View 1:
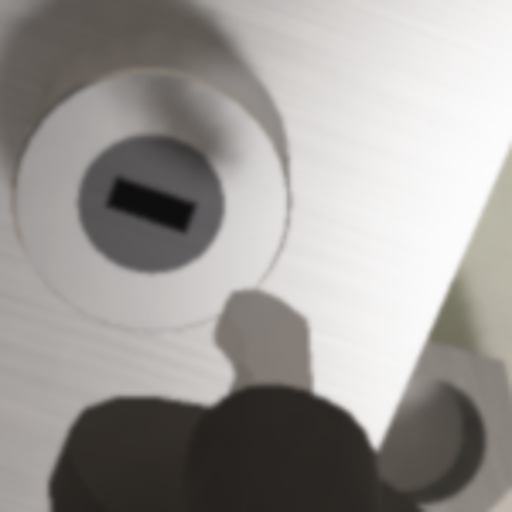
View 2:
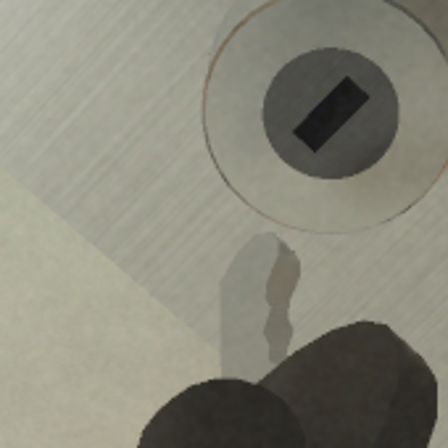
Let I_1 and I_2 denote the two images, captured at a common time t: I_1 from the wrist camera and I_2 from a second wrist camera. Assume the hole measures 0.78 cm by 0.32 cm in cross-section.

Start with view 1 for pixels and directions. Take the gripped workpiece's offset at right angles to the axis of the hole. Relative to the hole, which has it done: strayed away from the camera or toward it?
away

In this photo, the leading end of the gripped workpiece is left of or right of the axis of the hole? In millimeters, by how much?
right, 10 mm

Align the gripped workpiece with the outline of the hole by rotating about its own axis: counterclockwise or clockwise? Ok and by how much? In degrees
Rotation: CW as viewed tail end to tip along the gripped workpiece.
counterclockwise, 2°

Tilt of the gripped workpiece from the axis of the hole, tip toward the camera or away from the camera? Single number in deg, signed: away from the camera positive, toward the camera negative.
+3

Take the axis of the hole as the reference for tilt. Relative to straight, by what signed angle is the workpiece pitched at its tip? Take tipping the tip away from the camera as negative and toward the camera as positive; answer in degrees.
-3°
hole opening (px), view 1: [151, 204]
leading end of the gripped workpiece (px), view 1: [261, 306]
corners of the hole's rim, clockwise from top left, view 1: [115, 174], [198, 203], [186, 234], [104, 206]
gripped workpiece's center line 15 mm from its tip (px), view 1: [261, 370]
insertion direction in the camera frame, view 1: [0.00, -0.38, 0.93]
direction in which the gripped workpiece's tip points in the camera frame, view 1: [0.01, -0.32, 0.95]
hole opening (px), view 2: [331, 114]
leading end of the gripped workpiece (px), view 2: [258, 251]
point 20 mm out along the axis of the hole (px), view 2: [332, 181]
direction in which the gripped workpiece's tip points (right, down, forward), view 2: [-0.04, -0.40, 0.92]
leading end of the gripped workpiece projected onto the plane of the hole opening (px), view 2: [263, 190]
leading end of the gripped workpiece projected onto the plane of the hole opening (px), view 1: [260, 236]

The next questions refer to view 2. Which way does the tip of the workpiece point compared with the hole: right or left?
Left

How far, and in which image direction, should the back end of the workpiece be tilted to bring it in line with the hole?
3° to the left

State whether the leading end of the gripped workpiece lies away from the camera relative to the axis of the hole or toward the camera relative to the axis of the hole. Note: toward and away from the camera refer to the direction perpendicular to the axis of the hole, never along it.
away
